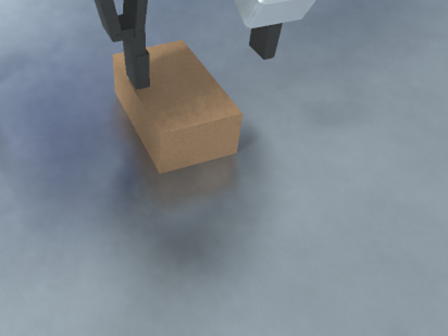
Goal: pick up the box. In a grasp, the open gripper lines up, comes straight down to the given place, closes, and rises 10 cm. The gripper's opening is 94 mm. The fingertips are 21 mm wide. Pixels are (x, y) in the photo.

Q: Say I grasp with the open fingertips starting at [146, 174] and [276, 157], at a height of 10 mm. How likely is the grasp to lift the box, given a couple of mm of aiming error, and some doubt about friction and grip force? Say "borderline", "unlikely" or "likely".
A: unlikely
